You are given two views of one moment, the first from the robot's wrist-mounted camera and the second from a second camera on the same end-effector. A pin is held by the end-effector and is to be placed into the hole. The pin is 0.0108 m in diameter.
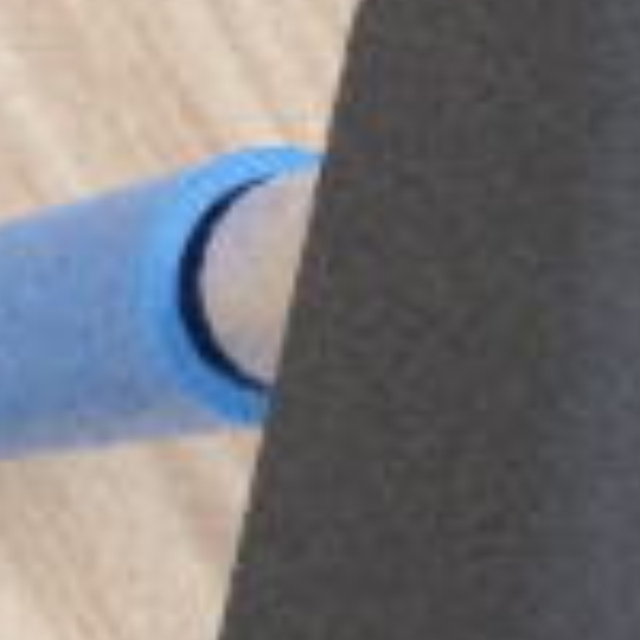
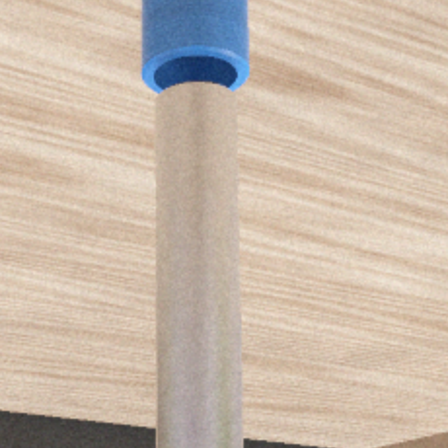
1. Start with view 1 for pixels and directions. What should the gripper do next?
It's lined up and straight, so guide it straight in.
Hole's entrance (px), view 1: (276, 283)
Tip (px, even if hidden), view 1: (297, 281)
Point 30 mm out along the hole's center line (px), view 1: (507, 235)
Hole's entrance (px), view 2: (195, 76)
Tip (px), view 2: (195, 98)
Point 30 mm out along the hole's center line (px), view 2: (198, 291)
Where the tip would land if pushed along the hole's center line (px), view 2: (195, 76)
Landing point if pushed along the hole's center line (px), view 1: (275, 285)
